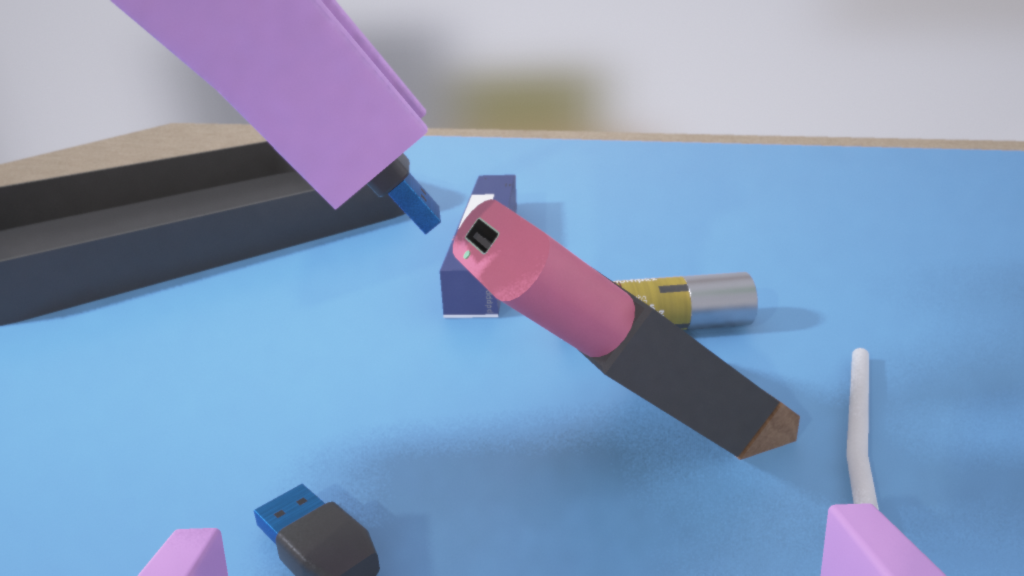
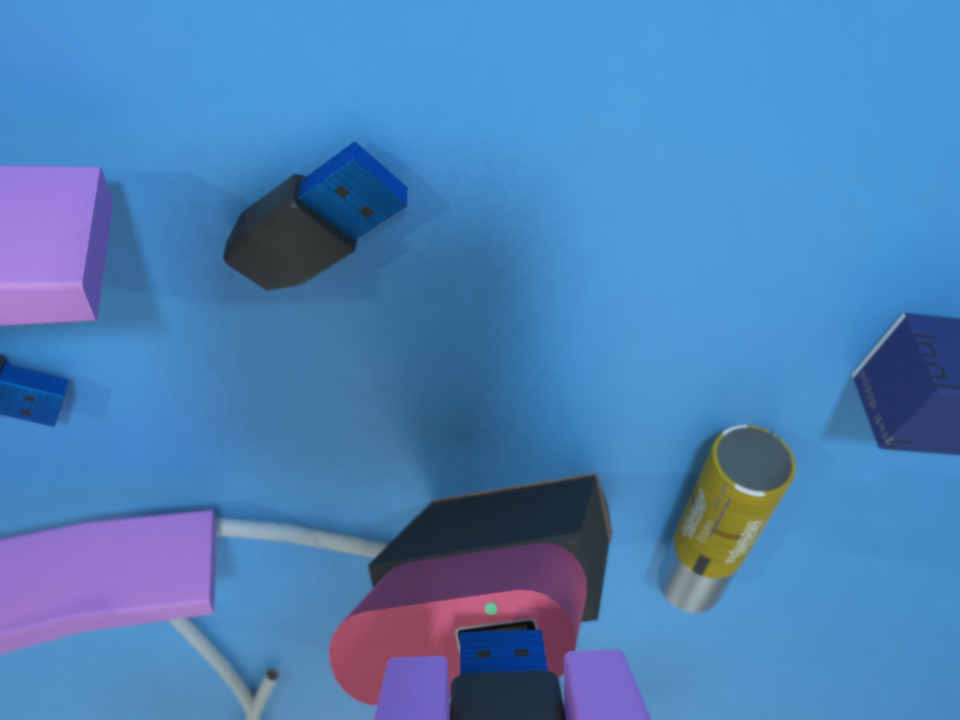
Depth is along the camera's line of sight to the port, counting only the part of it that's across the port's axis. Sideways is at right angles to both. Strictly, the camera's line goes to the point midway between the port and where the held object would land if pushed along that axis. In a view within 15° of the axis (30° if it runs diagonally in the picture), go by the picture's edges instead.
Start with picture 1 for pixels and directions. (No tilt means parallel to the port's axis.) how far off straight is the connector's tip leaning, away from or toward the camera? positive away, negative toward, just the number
-8.7°

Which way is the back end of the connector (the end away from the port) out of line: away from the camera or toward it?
Away from the camera

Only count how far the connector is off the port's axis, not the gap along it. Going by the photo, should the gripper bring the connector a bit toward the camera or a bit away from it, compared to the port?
A bit toward the camera, 3.2 mm.

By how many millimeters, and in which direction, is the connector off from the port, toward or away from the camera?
3.2 mm away from the camera

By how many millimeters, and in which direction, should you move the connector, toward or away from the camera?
3.2 mm toward the camera

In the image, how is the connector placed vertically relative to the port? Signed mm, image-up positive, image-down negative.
-3.3 mm

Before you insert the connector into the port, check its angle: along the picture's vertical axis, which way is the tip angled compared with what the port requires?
Down

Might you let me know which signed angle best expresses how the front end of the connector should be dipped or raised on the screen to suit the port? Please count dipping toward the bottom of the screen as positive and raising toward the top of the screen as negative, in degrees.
-14.1°

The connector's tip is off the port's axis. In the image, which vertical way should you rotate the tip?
Up
